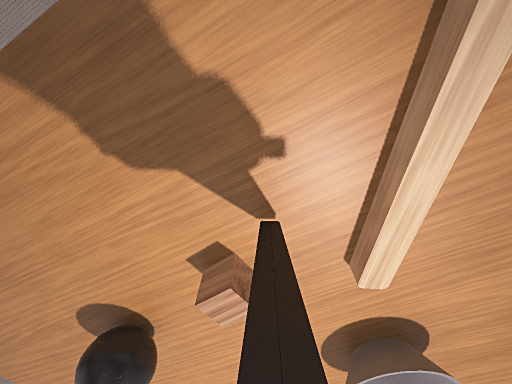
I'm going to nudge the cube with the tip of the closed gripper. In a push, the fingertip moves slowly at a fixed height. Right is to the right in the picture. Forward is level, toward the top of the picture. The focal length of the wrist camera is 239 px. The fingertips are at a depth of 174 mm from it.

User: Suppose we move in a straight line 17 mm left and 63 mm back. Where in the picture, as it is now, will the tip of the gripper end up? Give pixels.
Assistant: [247, 281]

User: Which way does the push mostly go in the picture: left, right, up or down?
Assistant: down

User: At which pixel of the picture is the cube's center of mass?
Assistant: [229, 290]

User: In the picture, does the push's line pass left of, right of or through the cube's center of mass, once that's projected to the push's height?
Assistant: Right of it

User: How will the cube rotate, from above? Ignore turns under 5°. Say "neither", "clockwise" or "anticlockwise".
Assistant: clockwise
